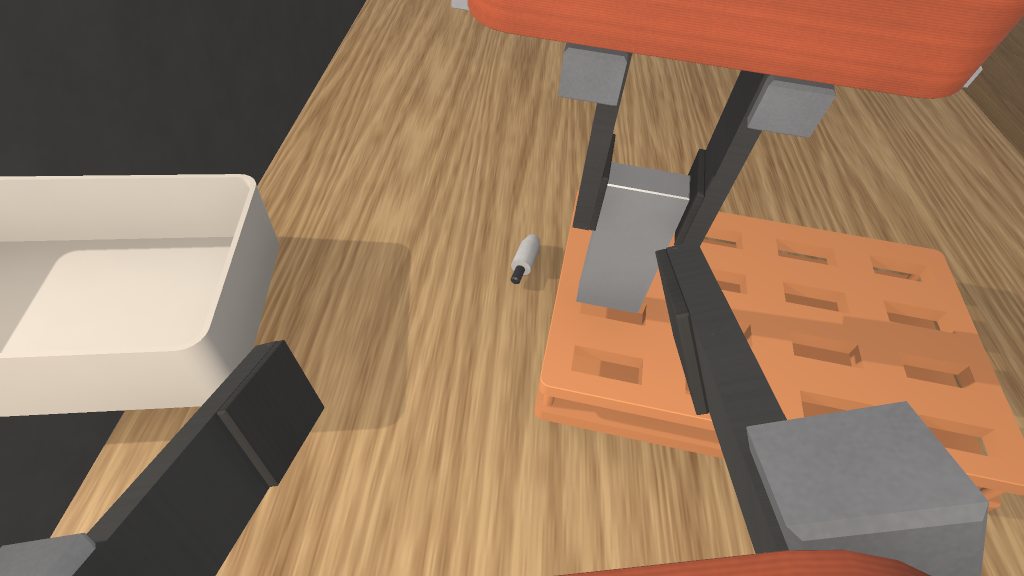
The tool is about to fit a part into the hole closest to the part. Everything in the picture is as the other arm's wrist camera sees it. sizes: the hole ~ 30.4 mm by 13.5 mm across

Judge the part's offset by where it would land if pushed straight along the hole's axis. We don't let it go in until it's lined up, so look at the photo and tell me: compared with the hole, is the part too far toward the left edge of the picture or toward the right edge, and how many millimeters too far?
Toward the left edge, 4.0 mm
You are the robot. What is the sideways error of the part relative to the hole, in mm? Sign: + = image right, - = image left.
-4.0 mm
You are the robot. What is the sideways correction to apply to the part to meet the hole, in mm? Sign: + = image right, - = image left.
+4.0 mm
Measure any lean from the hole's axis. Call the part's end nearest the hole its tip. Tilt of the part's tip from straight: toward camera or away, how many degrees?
Away, 7°
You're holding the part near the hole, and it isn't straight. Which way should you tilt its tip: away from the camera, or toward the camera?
toward
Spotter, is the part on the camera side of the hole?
No
